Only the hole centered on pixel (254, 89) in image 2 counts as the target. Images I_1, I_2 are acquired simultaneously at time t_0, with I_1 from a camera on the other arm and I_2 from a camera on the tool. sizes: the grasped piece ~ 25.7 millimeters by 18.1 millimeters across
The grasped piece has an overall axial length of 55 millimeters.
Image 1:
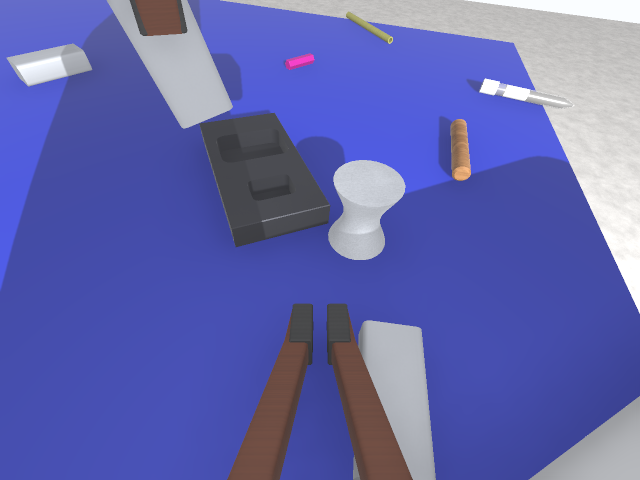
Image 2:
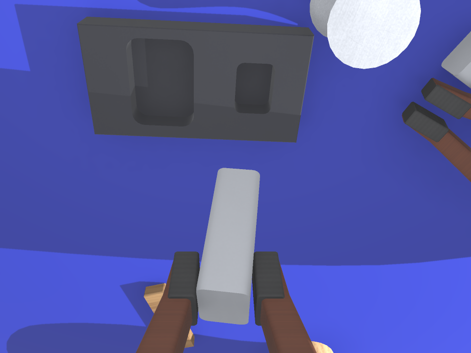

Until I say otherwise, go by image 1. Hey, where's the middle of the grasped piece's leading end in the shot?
(205, 111)
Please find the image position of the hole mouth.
(271, 186)
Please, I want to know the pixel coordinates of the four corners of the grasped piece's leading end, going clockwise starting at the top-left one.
(177, 115), (225, 95), (234, 108), (182, 130)
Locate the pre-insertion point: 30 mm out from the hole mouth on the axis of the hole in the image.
(268, 143)
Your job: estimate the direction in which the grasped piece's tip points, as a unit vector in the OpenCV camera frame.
[0.21, 0.64, 0.74]
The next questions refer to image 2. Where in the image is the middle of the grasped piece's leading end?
(238, 188)
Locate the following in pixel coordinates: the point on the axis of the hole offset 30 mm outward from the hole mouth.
(258, 114)
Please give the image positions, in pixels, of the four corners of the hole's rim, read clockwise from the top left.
(237, 62), (276, 64), (270, 114), (234, 112)
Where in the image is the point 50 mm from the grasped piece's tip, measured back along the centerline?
(224, 295)
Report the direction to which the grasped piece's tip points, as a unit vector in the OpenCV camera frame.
[0.12, -0.73, 0.67]
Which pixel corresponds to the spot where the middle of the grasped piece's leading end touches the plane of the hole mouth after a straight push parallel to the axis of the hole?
(236, 137)
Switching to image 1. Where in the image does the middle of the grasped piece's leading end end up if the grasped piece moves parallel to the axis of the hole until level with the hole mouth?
(222, 188)
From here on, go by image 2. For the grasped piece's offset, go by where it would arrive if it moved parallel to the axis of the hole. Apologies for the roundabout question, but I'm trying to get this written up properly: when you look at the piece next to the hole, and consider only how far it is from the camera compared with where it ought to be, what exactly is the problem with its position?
It's too far from the camera
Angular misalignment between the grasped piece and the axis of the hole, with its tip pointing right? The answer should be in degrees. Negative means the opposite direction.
8
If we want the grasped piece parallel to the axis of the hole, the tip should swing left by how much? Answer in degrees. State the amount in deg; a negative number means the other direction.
8
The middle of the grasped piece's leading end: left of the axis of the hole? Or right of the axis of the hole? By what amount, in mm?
Left, 11.8 mm
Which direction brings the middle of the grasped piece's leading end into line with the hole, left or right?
Right
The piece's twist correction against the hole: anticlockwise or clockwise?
The twist correction is clockwise.
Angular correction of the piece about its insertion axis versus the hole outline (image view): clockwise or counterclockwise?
clockwise
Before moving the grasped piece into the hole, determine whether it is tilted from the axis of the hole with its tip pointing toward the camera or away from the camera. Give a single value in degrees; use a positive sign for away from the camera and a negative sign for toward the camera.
-13
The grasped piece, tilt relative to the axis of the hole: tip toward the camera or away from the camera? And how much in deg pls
Toward, 13°
